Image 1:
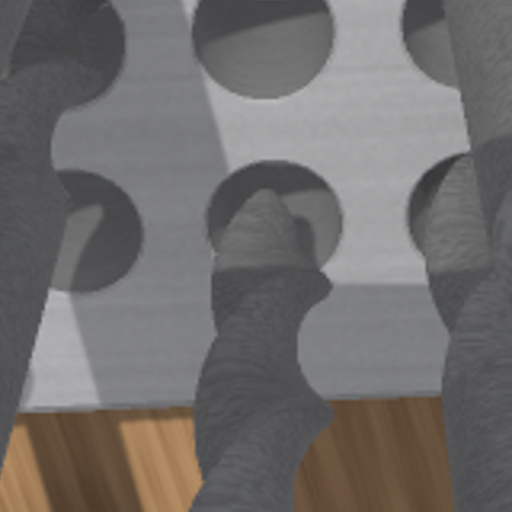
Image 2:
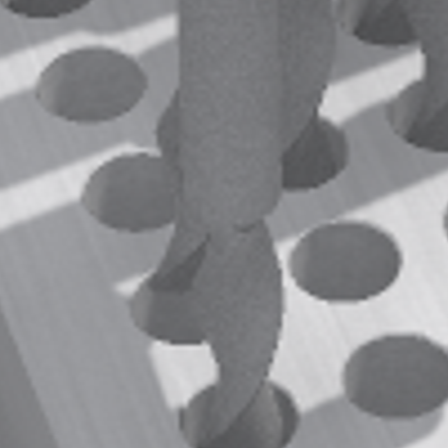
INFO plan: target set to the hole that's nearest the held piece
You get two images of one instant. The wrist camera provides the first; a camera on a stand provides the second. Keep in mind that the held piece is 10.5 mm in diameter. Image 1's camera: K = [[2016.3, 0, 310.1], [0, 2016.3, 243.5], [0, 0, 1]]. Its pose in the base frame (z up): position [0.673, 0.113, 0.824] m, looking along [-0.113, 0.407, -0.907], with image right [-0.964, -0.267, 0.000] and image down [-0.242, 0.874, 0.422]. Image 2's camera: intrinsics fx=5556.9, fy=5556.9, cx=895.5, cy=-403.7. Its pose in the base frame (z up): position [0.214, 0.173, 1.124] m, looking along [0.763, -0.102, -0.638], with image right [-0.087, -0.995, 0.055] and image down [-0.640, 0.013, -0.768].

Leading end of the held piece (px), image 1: (274, 241)
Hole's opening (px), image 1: (274, 225)
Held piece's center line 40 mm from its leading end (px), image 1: (263, 426)
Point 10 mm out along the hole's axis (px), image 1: (272, 272)
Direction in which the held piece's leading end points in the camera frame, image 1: [0.00, -0.34, 0.94]
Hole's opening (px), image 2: (188, 301)
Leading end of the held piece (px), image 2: (190, 274)
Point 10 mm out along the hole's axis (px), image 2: (185, 241)
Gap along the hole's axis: 4.4 mm
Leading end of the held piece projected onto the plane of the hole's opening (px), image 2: (191, 301)
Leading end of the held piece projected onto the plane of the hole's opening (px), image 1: (274, 221)

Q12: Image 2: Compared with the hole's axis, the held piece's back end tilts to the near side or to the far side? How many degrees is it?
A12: Far side, 1.3 degrees

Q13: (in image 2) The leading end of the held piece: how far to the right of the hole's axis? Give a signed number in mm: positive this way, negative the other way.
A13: 0.4

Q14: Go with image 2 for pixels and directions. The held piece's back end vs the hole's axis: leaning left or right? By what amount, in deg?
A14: Right, 5.0 degrees
